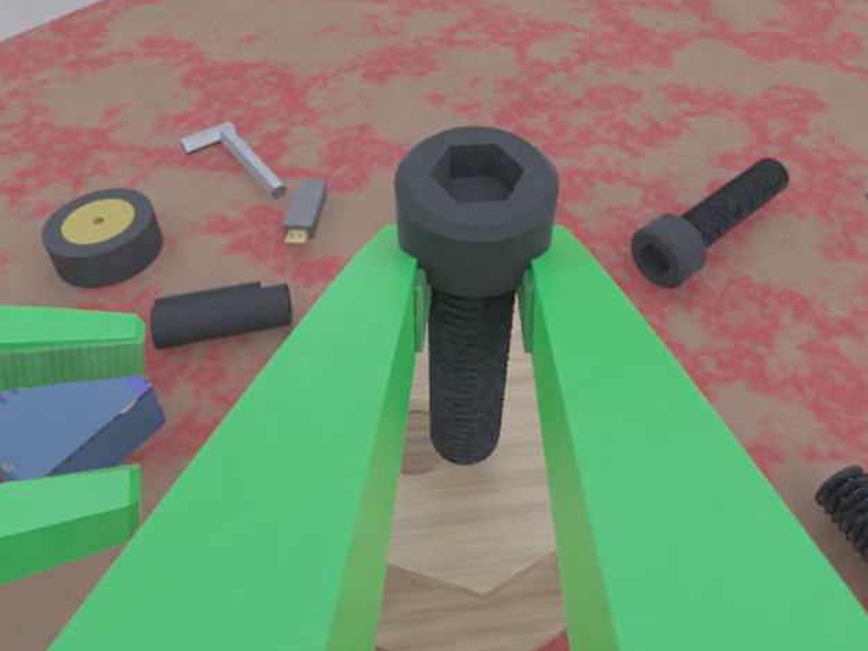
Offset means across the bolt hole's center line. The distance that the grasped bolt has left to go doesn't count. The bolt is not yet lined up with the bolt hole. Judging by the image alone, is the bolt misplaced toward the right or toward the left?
Toward the right
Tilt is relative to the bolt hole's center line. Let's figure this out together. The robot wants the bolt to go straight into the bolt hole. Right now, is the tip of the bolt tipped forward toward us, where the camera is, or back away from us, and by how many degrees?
Back away from us, 5 degrees.
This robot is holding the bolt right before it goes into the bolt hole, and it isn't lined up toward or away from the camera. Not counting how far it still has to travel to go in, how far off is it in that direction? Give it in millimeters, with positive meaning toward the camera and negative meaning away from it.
+3.4 mm
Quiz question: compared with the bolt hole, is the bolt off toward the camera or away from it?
Toward it
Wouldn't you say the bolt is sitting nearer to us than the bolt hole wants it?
Yes
